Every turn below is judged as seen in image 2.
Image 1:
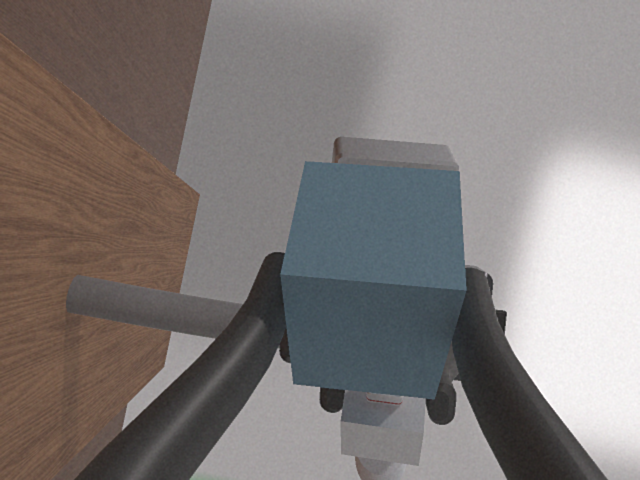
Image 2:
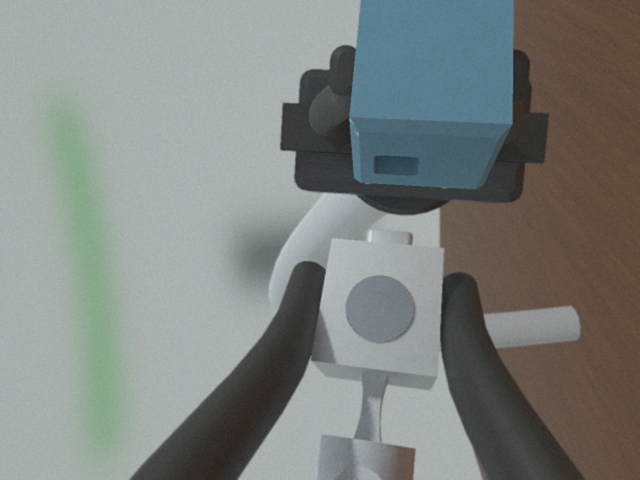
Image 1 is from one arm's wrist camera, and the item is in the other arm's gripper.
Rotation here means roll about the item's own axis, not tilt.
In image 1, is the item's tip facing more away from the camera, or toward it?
Toward
